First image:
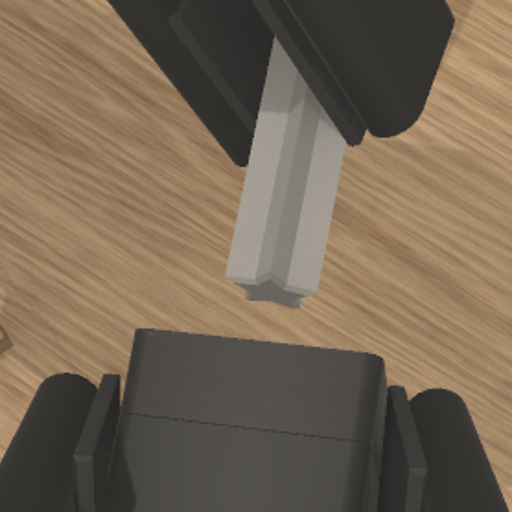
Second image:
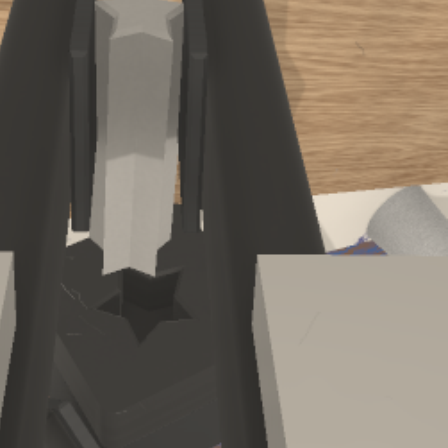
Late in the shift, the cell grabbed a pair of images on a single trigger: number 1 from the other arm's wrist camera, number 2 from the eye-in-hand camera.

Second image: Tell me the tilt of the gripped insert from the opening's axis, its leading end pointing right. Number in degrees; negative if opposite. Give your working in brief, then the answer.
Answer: Leading end at [129, 250]
30 mm back along its center line: [137, 92]
If it were straight, that would be at [130, 94]
The difference has a component of 7.3 px right
At about 8.21 px/mm, that's 7.3 / 8.21 = 0.9 mm
Its back end leans asin(0.9 / 30) = 2° that way, so its leading end points left
Answer: -2

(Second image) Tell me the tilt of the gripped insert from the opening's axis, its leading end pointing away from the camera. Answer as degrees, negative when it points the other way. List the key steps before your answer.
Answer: Leading end at [129, 250]
30 mm back along its center line: [137, 92]
If it were straight, that would be at [130, 94]
The difference has a component of 2.2 px farther from the camera
At about 5.61 px/mm, that's 2.2 / 5.61 = 0.4 mm
Its back end leans asin(0.4 / 30) = 1° that way, so its leading end points closer to the camera
Answer: -1

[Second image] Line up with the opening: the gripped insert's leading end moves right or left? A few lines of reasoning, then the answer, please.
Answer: Leading end at [129, 250], opening at [146, 299]
Gap along the axis ≈ 11.5 mm
Pushed straight in, it lands at [129, 300]
Its miss has a component of 17.2 px left
Scale that way ≈ 6.77 px/mm
Offset = 17.2 / 6.77 = 2.5 mm
Answer: right
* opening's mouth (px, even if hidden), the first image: [273, 380]
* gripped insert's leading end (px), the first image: [270, 293]
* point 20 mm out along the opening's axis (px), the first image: [298, 228]
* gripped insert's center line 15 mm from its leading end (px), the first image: [292, 183]
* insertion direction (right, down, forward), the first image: [-0.15, 0.97, -0.17]
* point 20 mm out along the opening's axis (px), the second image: [148, 209]
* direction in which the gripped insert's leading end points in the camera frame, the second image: [-0.07, 0.73, 0.68]
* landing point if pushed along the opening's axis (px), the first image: [255, 381]

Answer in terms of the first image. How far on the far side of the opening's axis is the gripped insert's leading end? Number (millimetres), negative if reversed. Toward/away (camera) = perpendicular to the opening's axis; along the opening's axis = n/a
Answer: 1.5

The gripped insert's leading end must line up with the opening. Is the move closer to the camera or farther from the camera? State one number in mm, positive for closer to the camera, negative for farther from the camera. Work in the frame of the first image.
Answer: 1.5
